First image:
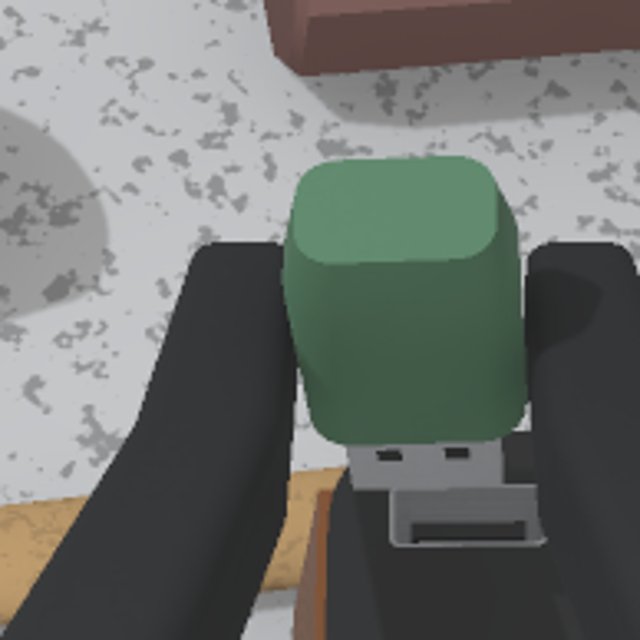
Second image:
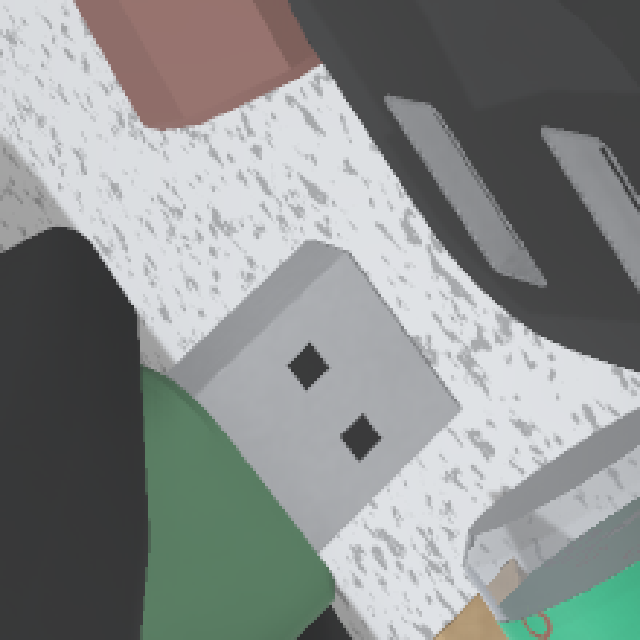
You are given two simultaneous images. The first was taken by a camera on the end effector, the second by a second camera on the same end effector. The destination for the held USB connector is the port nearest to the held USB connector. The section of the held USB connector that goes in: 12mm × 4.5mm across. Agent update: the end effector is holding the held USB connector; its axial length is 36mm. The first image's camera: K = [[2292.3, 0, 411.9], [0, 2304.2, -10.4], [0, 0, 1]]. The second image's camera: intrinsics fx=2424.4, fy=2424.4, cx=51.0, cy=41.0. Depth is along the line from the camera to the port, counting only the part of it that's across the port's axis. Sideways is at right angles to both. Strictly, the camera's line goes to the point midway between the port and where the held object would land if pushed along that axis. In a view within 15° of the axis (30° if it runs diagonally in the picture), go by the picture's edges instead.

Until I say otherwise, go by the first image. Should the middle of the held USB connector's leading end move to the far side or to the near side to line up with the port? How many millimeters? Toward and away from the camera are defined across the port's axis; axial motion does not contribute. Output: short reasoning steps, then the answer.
The first image: tip at [427, 463], port at [468, 515]
The second image: tip at [386, 322], port at [465, 190]
Let g be the gap along the axis, d the offset away from the first image's camera, and s the offset to the right in the first image
s ≈ -3.1 mm
In the first image it looks 4.1 mm out along the axis: 0.44 g + 0.9 d + 0.02 s = 4.1
In the second image it looks 8.0 mm out along the axis: 0.94 g + 0.31 d - 0.15 s = 8.0
Solving: g = 7.7 mm, d = 0.8 mm
So: 0.8 mm to the near side

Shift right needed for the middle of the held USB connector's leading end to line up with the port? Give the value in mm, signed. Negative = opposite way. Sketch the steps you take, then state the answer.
Tip at [427, 463], port at [468, 515]
Gap along the axis ≈ 7.8 mm
Pushed straight in, it lands at [430, 507]
Its miss has a component of 37.7 px left
Scale that way ≈ 12.08 px/mm
Offset = 37.7 / 12.08 = 3.1 mm
So: 3.1
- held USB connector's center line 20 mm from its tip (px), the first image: [411, 333]
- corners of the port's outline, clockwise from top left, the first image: [393, 489], [542, 487], [544, 541], [393, 543]
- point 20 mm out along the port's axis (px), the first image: [465, 394]
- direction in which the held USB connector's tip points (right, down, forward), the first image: [0.07, 0.63, 0.77]
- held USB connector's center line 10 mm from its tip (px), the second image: [258, 447]
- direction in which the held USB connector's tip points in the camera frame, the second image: [0.73, -0.64, 0.25]
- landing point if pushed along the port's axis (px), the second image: [486, 232]

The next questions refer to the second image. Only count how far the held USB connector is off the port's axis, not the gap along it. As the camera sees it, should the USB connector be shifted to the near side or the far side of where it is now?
the near side

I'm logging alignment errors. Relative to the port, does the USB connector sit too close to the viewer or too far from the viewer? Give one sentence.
It sits too far from the viewer.
